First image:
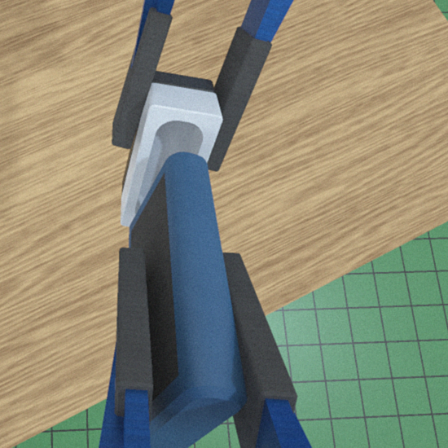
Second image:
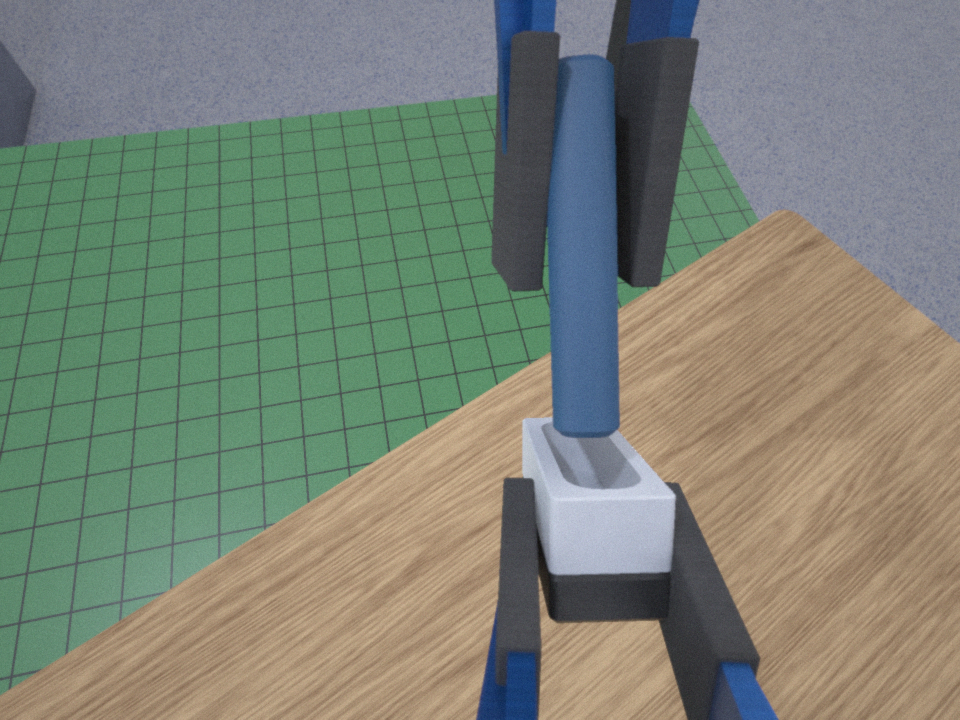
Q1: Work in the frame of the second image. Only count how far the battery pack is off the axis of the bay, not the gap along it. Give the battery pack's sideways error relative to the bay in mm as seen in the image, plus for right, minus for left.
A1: -1 mm

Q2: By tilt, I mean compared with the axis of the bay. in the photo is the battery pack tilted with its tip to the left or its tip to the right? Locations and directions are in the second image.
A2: right

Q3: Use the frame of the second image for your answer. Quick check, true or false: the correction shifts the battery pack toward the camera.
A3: True

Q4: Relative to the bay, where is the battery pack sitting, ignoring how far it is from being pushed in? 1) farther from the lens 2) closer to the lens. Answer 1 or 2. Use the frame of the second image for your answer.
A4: 1

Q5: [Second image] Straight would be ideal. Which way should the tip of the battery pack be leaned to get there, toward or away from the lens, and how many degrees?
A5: Away from the lens, 5°
